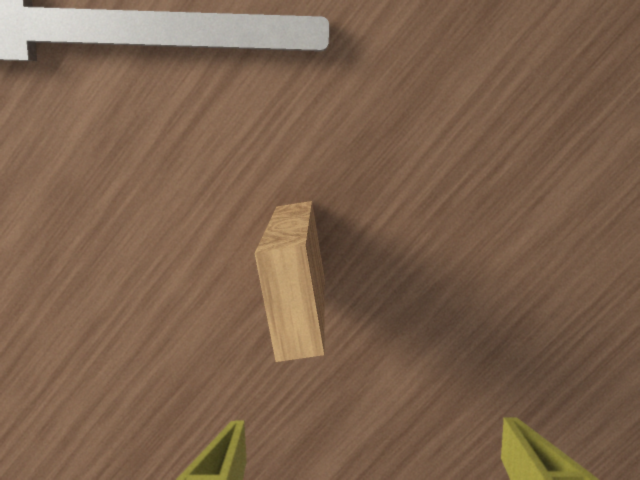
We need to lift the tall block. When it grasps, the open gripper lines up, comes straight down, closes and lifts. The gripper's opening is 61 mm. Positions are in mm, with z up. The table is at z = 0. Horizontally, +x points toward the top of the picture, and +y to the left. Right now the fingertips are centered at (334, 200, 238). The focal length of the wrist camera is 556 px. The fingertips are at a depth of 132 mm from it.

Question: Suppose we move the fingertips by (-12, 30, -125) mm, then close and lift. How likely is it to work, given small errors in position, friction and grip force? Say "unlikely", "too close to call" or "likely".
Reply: too close to call
